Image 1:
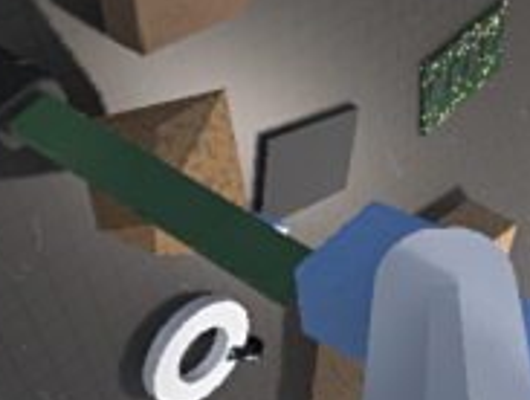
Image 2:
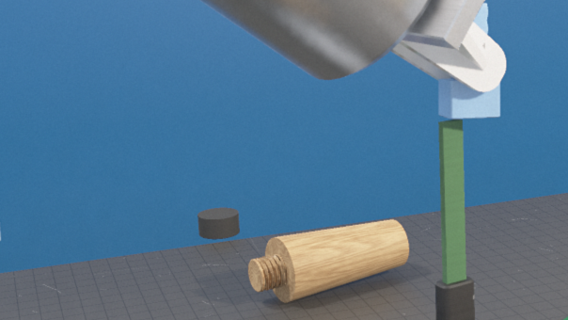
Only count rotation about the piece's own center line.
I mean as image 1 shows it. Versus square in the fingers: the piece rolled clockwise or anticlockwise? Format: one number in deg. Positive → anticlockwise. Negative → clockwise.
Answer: -14.8

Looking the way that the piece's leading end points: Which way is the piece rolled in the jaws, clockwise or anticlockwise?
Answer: clockwise

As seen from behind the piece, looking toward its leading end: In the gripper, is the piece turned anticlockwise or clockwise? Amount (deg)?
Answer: clockwise, 14.8 degrees
